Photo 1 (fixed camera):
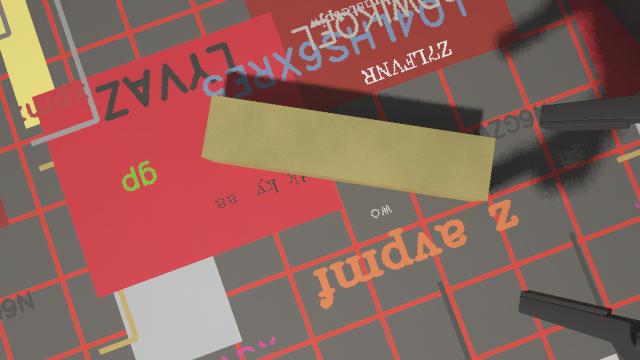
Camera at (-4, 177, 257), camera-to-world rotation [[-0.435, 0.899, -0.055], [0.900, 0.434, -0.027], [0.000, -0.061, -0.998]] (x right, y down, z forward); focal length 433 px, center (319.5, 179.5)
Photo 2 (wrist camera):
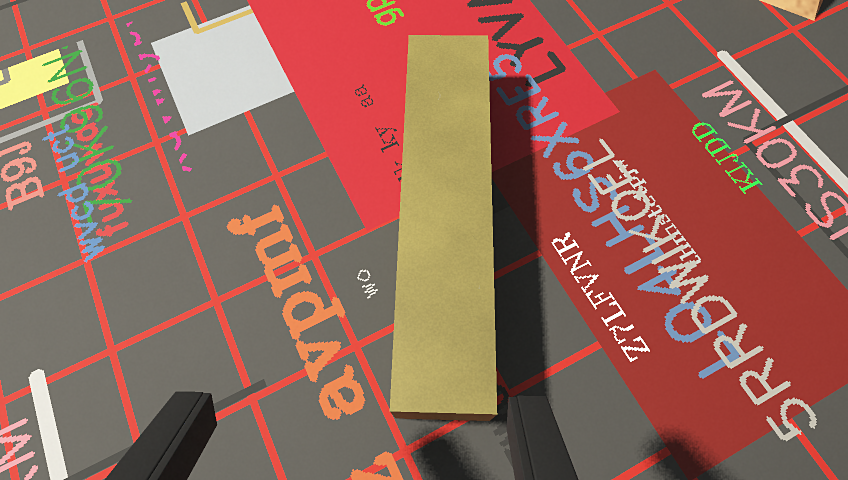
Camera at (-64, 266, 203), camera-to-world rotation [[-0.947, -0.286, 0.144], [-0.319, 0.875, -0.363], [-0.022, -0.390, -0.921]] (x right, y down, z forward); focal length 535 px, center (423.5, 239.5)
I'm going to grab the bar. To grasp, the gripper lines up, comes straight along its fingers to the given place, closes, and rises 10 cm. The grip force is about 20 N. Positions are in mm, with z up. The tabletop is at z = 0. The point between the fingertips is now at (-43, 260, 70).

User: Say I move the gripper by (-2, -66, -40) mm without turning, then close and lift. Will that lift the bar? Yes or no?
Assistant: No
